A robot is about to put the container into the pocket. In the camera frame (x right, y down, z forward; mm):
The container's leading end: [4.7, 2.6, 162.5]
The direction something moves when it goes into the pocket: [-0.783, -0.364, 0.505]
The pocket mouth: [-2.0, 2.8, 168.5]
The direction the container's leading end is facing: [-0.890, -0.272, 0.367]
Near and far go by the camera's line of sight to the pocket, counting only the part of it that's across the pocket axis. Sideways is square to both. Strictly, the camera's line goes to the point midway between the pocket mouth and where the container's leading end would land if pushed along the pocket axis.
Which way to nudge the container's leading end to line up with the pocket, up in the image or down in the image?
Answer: down
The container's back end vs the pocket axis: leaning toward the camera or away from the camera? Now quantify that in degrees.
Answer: 9° away
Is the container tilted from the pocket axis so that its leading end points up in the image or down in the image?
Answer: down
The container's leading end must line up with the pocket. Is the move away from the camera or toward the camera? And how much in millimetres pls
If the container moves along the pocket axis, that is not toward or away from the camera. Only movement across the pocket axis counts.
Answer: 2.1 mm away
